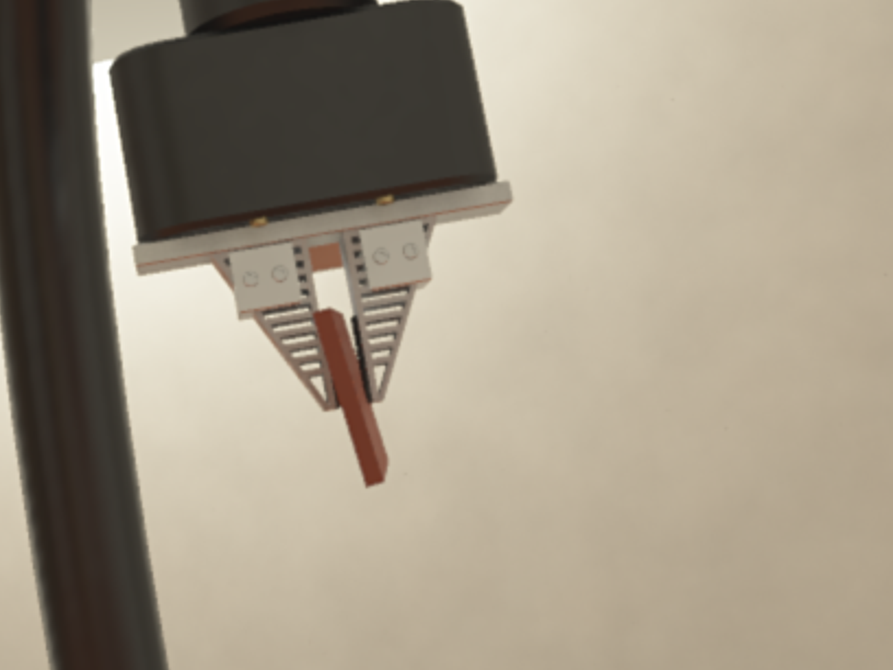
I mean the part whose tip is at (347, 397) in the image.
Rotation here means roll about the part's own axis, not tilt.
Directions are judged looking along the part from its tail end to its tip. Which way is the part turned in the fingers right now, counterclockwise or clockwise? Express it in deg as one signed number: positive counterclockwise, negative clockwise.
-7
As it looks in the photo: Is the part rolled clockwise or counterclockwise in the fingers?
counterclockwise
